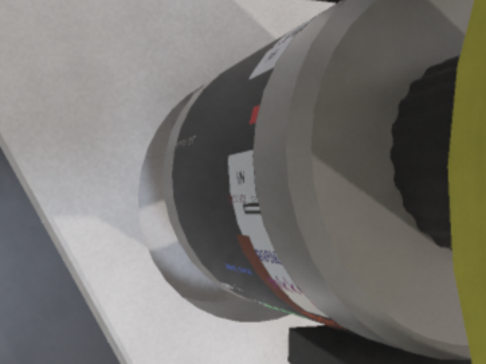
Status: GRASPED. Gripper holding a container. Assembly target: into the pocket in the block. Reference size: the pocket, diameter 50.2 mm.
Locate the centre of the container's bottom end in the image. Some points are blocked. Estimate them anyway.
(277, 179)

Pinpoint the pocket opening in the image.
(261, 196)

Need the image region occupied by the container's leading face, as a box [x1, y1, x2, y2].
[171, 72, 369, 291]

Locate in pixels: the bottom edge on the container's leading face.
(274, 291)

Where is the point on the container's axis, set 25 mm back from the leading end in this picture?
(341, 172)

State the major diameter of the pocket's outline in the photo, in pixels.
250

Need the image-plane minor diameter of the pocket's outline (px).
227

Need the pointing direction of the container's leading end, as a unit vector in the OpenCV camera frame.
[-0.38, 0.10, 0.92]

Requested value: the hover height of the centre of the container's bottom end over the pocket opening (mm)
2.7

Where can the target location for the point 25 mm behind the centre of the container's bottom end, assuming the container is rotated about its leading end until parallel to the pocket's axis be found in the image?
(342, 181)

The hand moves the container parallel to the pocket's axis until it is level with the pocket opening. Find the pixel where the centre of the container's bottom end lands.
(271, 179)

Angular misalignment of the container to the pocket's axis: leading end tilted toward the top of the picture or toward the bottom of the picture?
Down

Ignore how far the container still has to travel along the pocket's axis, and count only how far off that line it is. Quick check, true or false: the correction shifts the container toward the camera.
True

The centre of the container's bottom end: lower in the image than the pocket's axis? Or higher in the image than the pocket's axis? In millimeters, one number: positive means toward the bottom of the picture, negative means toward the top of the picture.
-3.4

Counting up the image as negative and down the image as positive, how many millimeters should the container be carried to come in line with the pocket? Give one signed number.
+3.4 mm

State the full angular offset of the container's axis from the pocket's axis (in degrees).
4
